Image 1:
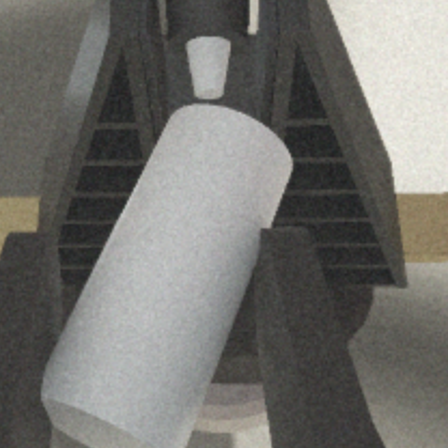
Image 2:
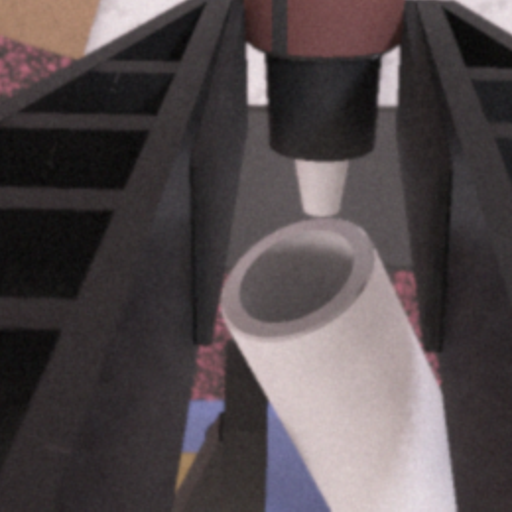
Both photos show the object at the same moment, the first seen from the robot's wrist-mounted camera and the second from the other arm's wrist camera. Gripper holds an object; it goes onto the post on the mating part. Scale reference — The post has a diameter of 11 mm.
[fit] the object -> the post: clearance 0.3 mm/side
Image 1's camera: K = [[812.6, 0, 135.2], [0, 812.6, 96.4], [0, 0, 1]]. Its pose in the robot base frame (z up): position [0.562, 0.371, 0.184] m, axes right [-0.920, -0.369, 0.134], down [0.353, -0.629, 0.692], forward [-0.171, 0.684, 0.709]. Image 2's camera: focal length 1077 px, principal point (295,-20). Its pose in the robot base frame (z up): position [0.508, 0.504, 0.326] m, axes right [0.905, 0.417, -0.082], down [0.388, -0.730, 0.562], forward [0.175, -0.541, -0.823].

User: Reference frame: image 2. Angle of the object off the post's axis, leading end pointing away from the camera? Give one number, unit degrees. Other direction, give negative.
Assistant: -17
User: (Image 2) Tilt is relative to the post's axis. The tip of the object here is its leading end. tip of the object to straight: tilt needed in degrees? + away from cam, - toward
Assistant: +17°
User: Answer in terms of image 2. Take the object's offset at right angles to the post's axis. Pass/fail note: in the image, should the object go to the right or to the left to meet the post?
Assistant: To the right
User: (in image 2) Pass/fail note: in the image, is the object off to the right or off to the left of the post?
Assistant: Off to the left
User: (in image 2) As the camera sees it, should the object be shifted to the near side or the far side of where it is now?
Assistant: the far side
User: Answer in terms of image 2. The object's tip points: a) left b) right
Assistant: a
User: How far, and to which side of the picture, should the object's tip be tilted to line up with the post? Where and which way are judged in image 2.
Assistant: 22° to the right
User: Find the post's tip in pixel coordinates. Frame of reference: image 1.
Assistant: (208,94)
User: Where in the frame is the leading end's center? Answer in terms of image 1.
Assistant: (229,145)
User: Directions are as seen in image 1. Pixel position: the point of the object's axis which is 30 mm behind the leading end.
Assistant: (125,381)
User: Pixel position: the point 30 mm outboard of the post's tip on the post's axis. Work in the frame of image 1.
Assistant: (212,356)
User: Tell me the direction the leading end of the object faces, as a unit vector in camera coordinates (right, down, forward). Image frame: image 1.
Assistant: [0.41, -0.75, 0.52]
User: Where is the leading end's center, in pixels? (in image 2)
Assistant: (295,274)
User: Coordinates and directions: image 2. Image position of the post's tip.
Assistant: (321,209)
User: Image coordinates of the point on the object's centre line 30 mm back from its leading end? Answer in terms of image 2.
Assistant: (399,478)
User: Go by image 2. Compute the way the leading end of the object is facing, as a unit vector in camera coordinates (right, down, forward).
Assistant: [-0.37, -0.83, -0.42]
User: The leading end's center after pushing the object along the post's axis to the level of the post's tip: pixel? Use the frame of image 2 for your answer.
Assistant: (296,213)
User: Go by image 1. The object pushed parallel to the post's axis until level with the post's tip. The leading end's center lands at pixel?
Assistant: (228,97)
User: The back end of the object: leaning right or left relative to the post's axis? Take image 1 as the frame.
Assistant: Left
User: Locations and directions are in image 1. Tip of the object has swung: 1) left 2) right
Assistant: 2
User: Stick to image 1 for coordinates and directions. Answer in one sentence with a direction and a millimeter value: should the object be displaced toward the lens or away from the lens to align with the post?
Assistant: It should be displaced 1 mm toward the lens.
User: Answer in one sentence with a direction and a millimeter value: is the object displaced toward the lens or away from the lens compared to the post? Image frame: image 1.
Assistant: It is displaced 1 mm away from the lens.
